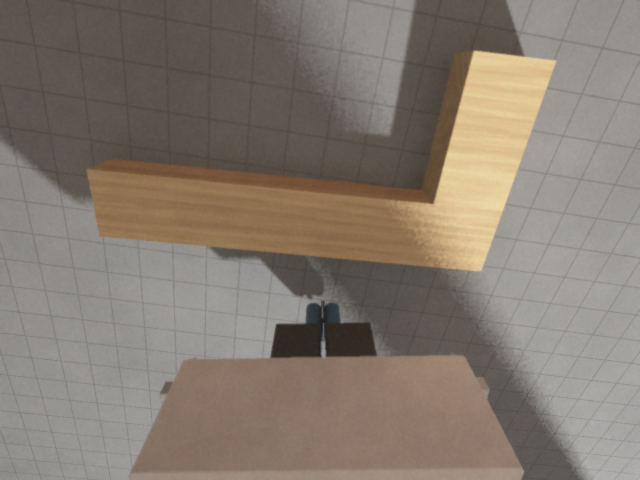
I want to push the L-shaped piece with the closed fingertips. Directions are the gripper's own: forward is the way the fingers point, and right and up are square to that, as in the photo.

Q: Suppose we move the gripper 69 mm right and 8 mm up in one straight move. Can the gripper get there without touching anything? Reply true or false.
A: true

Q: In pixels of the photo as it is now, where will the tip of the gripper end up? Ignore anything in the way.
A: (474, 293)

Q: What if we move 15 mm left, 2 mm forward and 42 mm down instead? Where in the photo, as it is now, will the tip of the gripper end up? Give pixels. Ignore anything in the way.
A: (294, 373)

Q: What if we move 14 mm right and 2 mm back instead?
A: (353, 312)

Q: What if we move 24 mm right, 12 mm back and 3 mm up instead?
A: (378, 319)

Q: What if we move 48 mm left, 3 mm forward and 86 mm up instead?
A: (191, 120)
